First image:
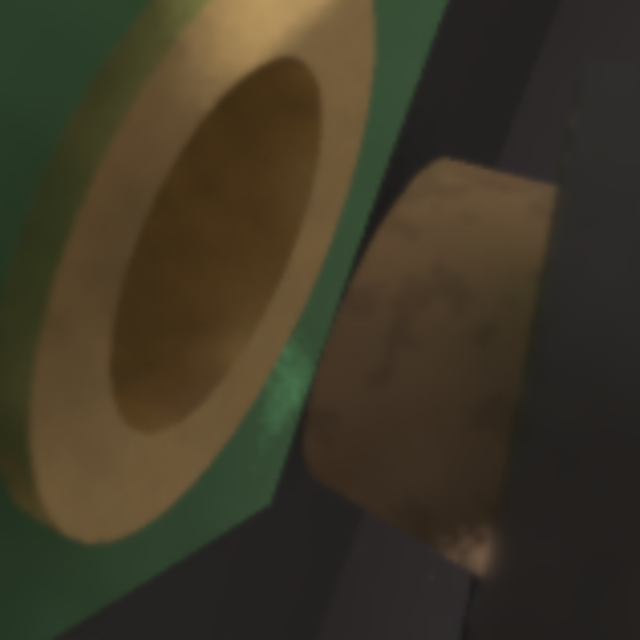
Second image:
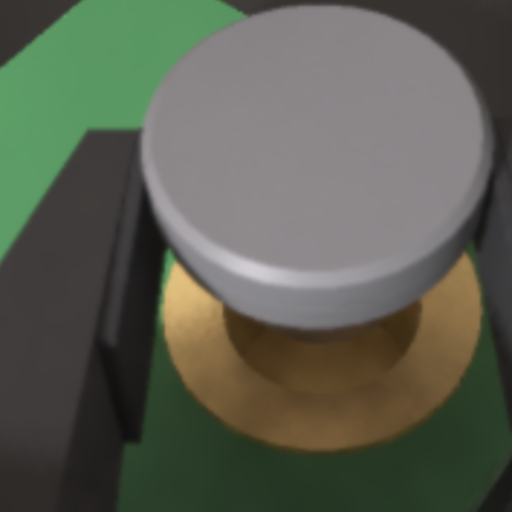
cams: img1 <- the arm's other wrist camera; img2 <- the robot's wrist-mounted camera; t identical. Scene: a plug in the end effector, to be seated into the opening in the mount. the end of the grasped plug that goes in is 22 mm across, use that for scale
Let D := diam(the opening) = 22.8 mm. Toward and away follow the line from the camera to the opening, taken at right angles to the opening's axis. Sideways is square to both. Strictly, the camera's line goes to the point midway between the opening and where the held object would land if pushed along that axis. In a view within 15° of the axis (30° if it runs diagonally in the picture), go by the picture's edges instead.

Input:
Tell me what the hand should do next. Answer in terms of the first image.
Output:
It's lined up and straight, so push it straight in.
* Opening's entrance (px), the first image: x=224, y=248
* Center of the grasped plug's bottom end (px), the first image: x=386, y=320
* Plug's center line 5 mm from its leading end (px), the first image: x=471, y=356
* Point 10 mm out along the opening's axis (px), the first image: x=384, y=320
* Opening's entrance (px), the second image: x=322, y=304
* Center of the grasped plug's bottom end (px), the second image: x=320, y=266
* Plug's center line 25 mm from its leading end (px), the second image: x=316, y=140
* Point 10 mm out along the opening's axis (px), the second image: x=320, y=266
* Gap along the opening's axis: 10 mm
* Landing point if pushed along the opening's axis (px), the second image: x=322, y=304
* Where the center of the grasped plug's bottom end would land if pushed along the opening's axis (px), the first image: x=224, y=248
